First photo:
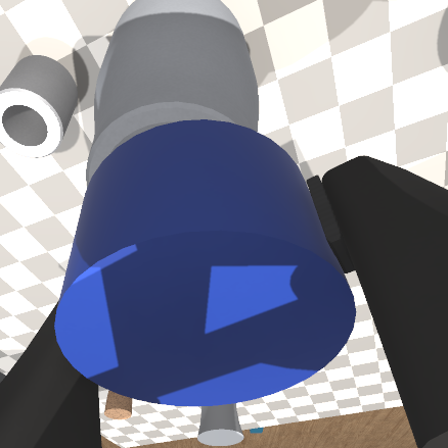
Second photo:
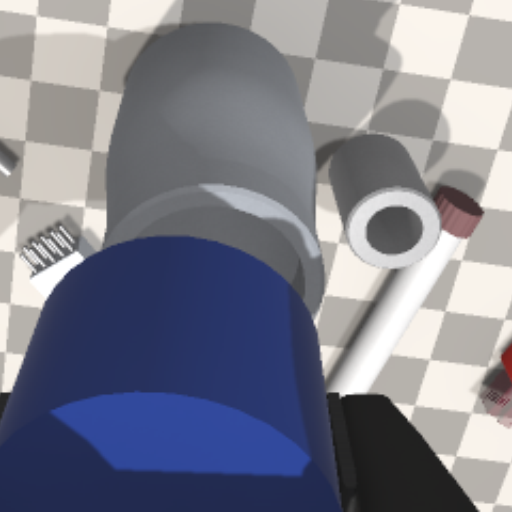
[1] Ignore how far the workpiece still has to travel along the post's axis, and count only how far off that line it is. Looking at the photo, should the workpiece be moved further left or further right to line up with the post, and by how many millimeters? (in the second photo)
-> Further right, 5.6 mm

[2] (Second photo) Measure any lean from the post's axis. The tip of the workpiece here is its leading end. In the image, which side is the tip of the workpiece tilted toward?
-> Right

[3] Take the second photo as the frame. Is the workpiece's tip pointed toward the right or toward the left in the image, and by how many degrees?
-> Toward the right, 2°

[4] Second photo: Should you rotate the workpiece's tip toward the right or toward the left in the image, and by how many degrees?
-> Toward the left, 2°
